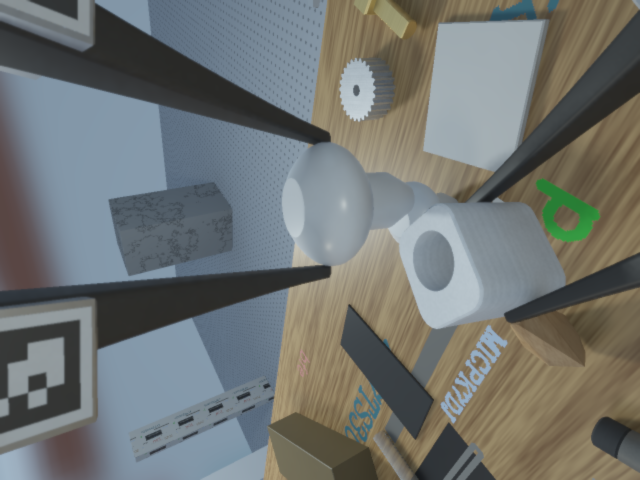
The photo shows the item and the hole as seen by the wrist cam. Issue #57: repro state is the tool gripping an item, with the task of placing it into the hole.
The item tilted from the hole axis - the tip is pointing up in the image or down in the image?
up
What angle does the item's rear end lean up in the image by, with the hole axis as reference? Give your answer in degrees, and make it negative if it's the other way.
-4
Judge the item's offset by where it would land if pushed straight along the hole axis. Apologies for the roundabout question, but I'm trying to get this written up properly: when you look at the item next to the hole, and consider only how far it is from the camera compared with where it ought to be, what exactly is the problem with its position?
It's too far from the camera
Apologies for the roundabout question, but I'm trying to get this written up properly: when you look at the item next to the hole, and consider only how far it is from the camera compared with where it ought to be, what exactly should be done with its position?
Move it closer to the camera
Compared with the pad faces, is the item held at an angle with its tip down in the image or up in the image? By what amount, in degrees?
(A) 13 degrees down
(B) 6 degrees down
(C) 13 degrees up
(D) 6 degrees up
D
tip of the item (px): x=405, y=198
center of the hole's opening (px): x=432, y=260
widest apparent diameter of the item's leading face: 30 px
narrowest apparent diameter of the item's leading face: 18 px
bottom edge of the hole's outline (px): x=433, y=291
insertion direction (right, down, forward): [0.90, -0.05, 0.43]
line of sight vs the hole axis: 50 degrees
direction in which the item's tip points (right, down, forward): [0.90, -0.11, 0.42]
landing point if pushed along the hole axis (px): x=408, y=198
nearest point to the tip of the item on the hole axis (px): x=428, y=261
